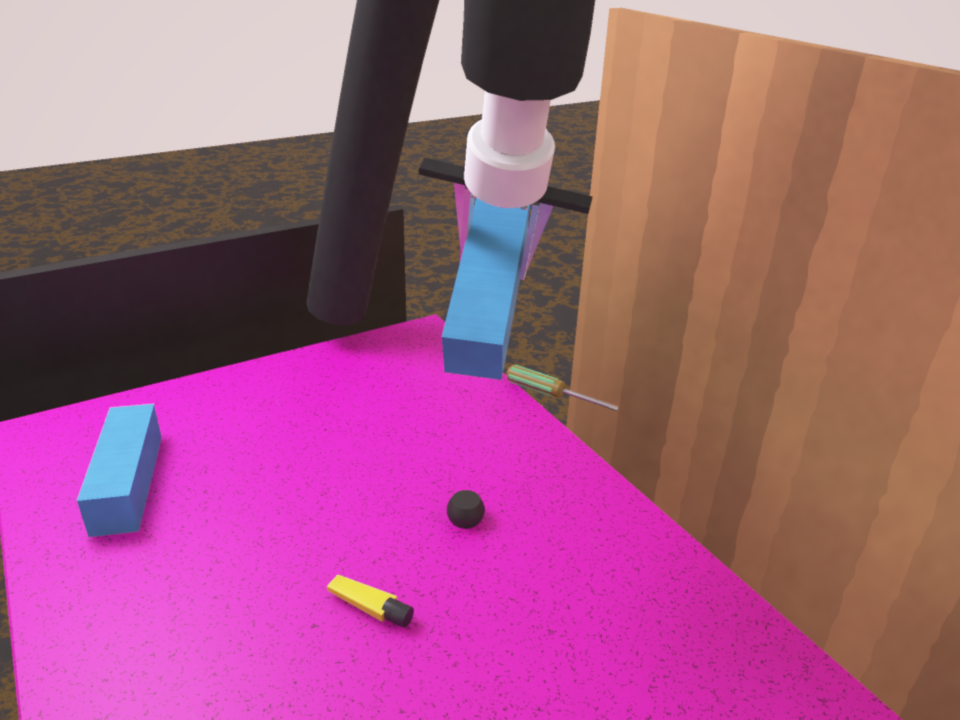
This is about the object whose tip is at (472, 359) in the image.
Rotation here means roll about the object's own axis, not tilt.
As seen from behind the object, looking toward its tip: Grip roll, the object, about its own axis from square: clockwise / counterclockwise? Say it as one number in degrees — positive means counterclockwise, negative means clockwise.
-5
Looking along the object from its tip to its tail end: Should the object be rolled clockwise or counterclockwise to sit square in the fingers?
Clockwise
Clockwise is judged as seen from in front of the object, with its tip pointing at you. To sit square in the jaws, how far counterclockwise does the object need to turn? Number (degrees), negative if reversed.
-5
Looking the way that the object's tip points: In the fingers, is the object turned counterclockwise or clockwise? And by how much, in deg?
5 deg clockwise
